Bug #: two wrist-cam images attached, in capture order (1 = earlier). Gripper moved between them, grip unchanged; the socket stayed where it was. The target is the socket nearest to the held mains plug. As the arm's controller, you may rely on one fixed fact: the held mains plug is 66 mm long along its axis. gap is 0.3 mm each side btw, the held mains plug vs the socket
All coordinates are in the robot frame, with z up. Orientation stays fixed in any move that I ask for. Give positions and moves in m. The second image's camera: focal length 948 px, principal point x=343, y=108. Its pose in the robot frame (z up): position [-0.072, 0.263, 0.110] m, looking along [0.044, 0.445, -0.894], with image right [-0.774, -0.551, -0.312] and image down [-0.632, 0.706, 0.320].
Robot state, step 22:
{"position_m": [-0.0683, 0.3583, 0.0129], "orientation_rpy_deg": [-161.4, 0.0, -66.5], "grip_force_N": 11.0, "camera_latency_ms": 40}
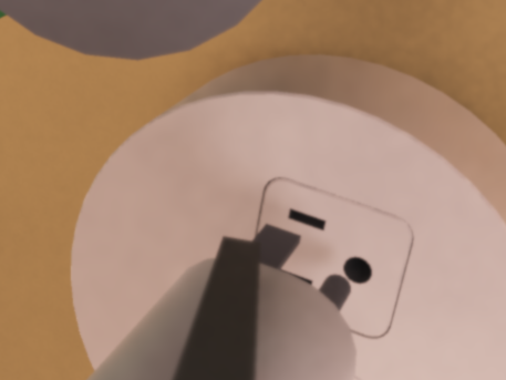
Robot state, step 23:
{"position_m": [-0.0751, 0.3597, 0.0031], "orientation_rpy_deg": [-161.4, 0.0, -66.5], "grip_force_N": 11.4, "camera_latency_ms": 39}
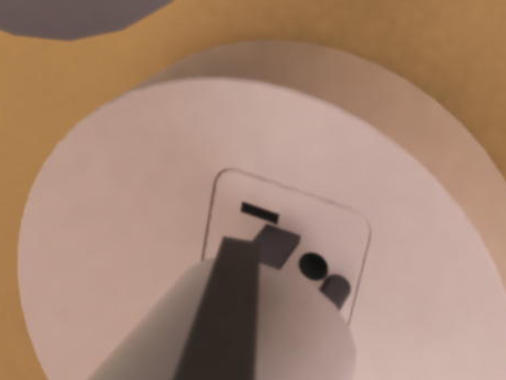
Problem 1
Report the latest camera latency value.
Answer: 39 ms

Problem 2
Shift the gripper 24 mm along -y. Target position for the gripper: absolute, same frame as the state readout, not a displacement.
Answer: [-0.0751, 0.3357, 0.0031]
